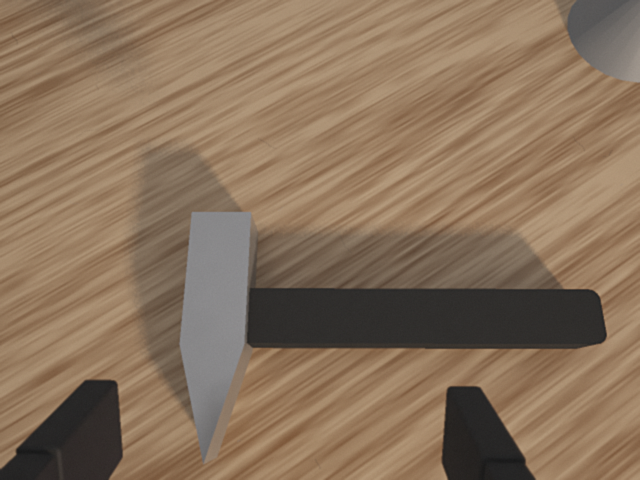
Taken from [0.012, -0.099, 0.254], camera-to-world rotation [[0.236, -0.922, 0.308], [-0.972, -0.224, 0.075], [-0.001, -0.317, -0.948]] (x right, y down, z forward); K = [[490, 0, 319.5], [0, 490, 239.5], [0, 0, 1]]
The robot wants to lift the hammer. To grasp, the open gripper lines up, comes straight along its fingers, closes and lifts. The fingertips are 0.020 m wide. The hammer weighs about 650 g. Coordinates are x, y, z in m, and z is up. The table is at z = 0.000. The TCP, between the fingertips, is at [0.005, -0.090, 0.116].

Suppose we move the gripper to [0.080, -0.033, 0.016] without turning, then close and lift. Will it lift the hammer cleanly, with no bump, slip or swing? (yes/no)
yes
